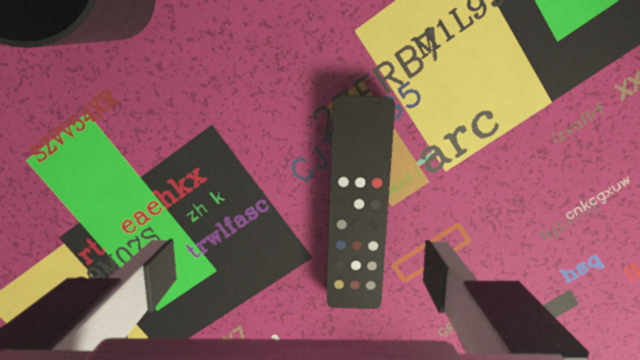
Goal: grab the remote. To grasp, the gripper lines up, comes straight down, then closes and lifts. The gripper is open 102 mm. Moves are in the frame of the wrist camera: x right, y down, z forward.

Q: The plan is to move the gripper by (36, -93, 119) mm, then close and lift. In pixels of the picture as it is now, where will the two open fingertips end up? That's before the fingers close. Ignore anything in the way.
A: (286, 94) and (431, 95)

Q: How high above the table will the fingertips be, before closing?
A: 7 mm

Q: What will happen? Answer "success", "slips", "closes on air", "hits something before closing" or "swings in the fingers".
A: success
